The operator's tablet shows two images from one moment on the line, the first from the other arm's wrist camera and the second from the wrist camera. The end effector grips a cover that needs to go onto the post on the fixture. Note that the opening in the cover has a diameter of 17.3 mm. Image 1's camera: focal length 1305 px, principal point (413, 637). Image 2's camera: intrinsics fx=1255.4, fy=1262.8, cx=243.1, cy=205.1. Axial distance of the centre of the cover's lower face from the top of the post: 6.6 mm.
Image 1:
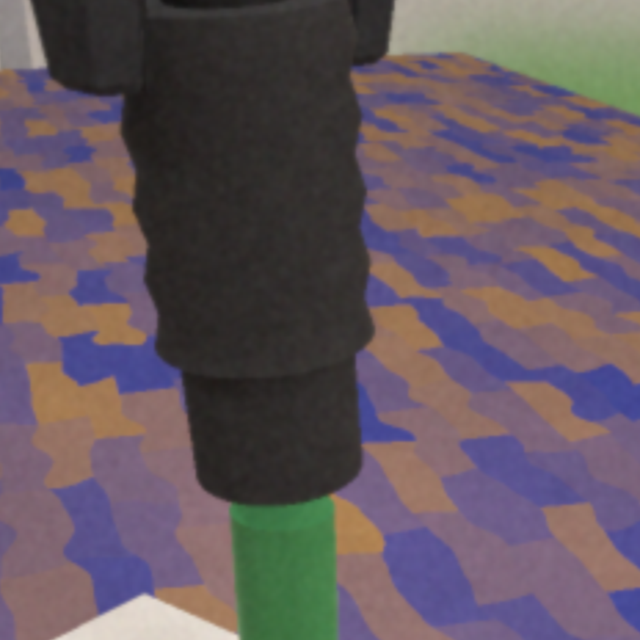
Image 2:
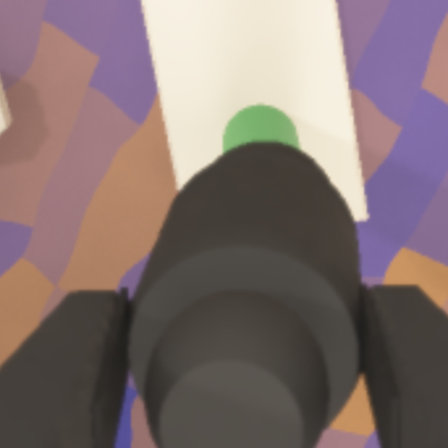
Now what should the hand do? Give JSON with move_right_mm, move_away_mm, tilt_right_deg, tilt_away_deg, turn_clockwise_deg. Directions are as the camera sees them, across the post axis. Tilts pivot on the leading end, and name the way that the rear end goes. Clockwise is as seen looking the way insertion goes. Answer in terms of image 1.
{"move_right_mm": 0.1, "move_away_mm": 0.0, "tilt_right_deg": 3, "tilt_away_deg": 2, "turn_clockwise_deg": 0}
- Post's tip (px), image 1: (282, 507)
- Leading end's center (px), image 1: (280, 468)
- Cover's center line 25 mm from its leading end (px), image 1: (262, 308)
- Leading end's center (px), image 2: (265, 210)
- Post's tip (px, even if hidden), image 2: (265, 200)
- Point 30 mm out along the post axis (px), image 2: (269, 253)
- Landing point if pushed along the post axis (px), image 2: (264, 200)
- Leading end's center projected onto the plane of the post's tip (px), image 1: (281, 507)
